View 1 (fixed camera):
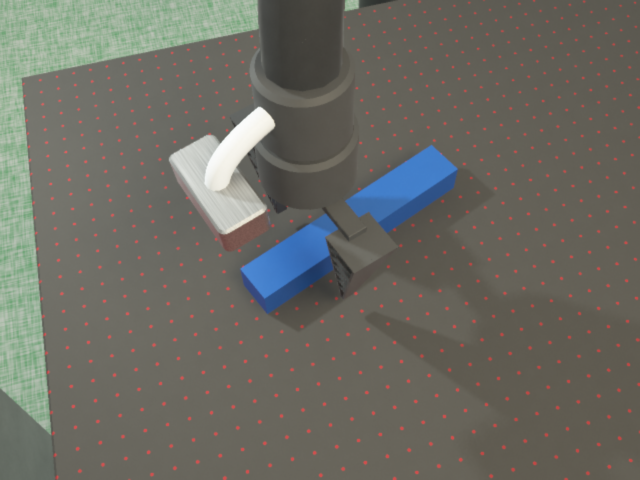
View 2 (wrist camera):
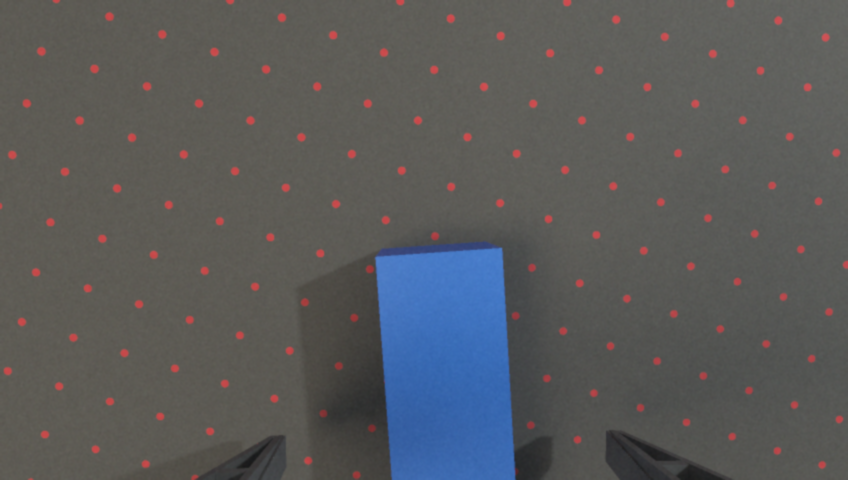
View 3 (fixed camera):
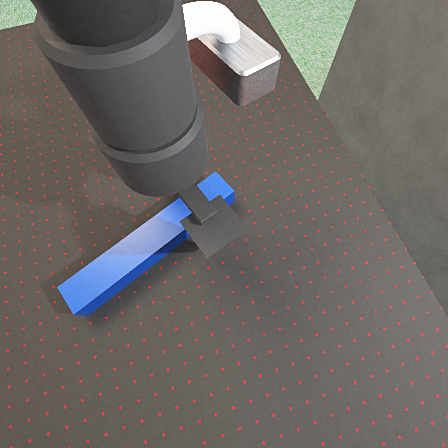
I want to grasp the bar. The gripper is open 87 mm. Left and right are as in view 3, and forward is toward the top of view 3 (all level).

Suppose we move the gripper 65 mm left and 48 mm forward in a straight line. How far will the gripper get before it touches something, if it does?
About 28 mm
